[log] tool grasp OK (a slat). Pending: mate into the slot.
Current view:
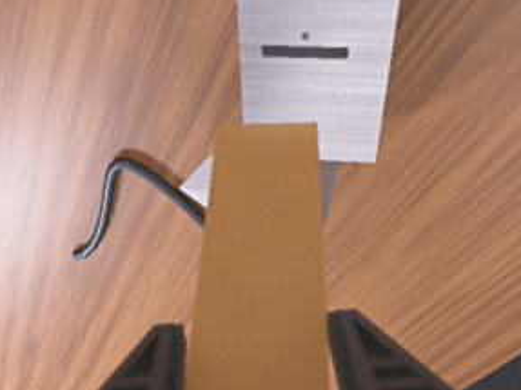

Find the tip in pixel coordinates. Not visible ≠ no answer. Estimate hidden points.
[267, 128]

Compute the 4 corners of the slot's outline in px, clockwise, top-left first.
[261, 45], [349, 47], [347, 59], [261, 56]

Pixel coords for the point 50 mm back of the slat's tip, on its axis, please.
[260, 288]

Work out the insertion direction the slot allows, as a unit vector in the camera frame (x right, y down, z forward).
[0.16, -0.78, 0.61]

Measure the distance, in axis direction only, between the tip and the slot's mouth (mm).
40 mm

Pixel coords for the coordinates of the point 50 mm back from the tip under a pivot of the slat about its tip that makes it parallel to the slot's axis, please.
[232, 286]

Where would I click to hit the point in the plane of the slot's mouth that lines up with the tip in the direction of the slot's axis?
[286, 42]

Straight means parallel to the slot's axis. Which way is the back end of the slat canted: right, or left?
It's canted right.

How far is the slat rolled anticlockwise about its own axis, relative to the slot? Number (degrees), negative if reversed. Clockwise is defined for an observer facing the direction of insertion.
1

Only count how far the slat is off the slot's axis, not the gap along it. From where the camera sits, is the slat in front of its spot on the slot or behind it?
in front

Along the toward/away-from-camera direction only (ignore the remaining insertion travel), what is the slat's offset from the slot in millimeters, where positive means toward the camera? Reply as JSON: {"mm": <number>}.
{"mm": 2}

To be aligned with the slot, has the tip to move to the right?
yes

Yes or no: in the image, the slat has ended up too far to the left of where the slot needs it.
Yes
